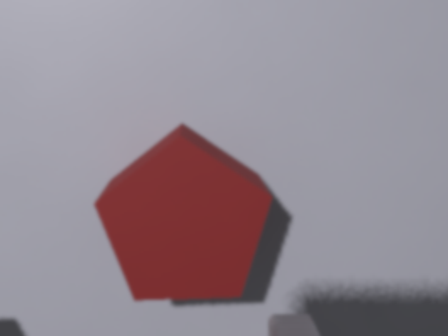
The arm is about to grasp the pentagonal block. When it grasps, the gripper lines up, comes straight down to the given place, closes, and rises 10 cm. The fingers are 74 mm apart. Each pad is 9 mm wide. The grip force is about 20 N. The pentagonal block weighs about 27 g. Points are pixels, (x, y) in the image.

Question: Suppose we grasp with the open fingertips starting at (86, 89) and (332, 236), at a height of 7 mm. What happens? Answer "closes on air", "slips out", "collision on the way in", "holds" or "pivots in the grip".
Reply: holds
